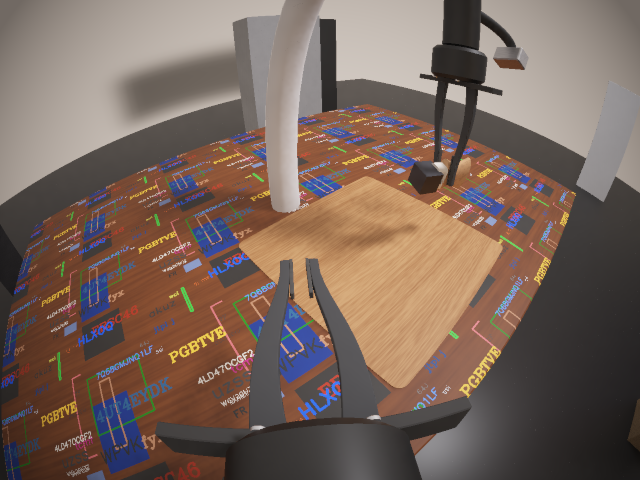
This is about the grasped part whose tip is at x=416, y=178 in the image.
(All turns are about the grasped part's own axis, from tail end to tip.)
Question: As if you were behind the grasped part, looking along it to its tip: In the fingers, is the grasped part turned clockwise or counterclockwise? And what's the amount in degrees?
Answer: 17° counterclockwise
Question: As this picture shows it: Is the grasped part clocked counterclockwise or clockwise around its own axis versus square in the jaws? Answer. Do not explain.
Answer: clockwise
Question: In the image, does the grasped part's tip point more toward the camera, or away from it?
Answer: toward
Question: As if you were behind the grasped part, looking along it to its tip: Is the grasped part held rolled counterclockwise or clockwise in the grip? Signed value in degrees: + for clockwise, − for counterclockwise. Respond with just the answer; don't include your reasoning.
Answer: -17
